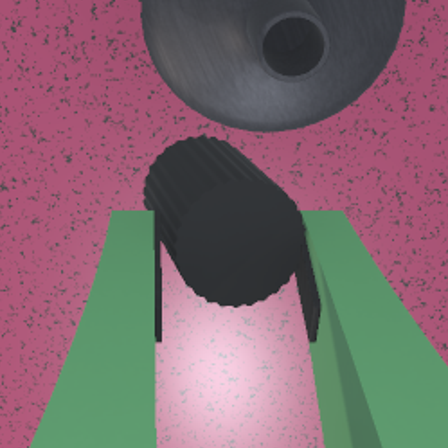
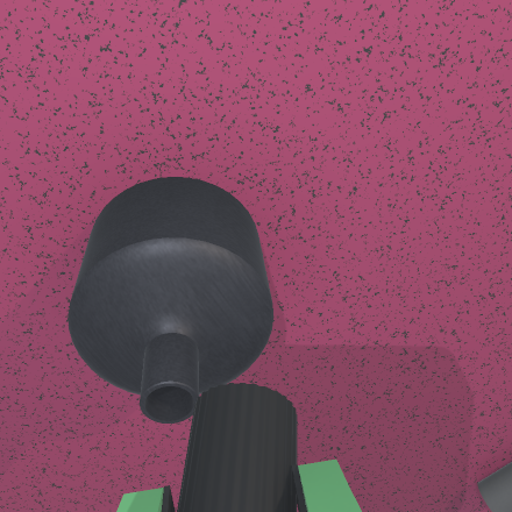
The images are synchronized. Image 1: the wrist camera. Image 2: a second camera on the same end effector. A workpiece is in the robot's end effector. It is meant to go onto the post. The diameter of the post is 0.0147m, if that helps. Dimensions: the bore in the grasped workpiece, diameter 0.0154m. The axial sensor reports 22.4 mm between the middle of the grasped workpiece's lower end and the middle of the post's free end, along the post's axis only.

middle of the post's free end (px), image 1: [293, 47]
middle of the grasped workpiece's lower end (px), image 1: [198, 190]
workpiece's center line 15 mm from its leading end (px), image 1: [221, 218]
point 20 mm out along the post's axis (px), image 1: [312, 80]
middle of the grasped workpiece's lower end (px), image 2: [245, 412]
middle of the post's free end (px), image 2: [169, 403]
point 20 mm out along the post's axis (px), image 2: [166, 481]
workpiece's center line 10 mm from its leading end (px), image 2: [241, 465]
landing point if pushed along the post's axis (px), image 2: [236, 331]
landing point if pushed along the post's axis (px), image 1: [192, 140]
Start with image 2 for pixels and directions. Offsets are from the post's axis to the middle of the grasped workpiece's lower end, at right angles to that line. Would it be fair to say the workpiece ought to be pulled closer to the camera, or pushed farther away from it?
pushed
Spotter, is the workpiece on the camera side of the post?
Yes
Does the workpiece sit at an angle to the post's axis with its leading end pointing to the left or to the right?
right
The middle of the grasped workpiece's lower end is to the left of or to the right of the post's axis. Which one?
right
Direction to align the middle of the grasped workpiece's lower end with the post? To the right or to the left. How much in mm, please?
left, 16.5 mm
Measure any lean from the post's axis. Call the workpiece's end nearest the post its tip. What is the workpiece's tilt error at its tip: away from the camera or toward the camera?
The tip is off by 10° toward the camera.
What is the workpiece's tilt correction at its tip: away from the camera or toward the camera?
The tip needs 10° away from the camera.
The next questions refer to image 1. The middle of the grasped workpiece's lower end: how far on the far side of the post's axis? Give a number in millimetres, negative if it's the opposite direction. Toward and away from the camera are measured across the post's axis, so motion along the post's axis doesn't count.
13.0
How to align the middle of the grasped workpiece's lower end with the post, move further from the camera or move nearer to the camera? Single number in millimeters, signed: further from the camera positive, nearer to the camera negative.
-13.0
